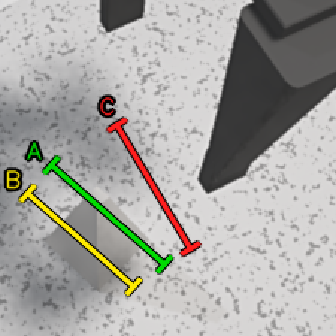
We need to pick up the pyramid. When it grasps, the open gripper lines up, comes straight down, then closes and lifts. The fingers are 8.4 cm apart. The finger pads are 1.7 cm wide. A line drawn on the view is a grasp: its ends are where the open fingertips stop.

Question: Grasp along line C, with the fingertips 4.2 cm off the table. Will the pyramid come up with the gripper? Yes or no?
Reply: No
